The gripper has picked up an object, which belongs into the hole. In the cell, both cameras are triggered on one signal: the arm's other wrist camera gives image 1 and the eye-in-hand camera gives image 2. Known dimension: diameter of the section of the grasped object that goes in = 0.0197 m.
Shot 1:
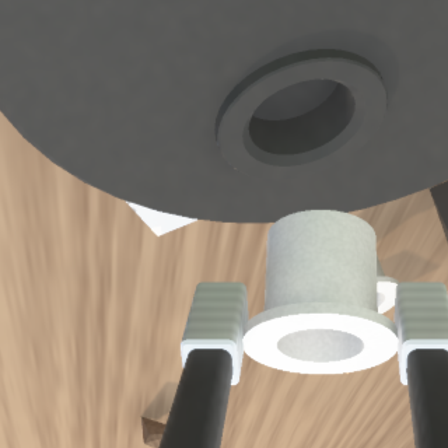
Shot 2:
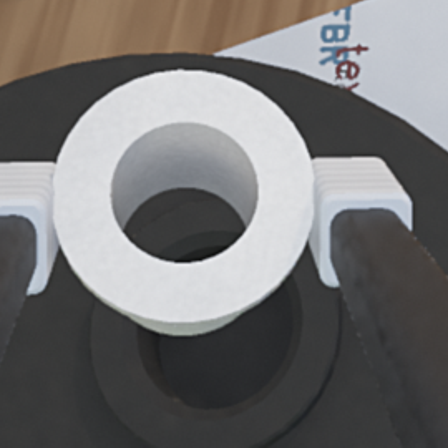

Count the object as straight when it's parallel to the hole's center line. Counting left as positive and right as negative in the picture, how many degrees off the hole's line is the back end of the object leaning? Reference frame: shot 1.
18°

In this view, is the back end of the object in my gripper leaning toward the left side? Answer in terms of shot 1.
Yes

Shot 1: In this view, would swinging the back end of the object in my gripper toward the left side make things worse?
Yes

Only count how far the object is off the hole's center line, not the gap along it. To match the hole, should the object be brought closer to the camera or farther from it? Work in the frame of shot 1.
Closer

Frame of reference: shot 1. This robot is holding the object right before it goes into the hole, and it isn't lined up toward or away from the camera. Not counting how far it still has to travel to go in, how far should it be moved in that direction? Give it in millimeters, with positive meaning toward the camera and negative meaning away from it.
+3 mm

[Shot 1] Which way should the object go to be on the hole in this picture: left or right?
right

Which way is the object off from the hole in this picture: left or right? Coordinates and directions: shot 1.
left

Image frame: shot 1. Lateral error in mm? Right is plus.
-4 mm
